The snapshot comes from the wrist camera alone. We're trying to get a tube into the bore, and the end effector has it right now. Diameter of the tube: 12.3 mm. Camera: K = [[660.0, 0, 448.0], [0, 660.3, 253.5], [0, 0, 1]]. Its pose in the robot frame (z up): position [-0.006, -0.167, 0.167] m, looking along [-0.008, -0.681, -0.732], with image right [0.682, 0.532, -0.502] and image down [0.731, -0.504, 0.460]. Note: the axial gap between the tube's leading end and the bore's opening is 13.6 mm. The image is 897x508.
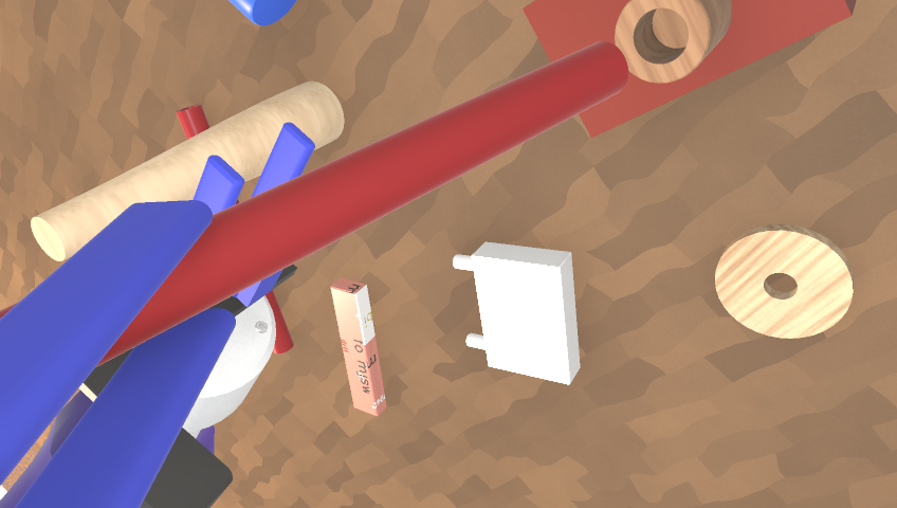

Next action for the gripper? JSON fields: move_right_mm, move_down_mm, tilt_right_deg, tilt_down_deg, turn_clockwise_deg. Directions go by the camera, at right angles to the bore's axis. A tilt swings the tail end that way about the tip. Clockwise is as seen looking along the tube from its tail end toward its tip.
{"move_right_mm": 7.9, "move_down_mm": -5.1, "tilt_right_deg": 18, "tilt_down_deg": -6, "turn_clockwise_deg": 0}
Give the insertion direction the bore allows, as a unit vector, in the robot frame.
[0.00, 0.00, -1.00]
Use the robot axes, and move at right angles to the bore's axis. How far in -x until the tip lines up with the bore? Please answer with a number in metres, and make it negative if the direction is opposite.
-0.0030
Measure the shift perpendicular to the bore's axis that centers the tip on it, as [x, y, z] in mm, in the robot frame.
[3.0, 8.9, 0.0]
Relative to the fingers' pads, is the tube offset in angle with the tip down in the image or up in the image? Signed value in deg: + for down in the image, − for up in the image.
-8
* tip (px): (605,68)
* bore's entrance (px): (660,36)
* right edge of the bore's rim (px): (688,40)
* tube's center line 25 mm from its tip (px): (530,105)
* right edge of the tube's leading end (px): (628,75)
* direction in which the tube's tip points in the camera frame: [0.74, -0.44, 0.51]
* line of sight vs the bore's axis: 18°
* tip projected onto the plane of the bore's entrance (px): (624,54)
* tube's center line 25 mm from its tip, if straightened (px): (563,100)
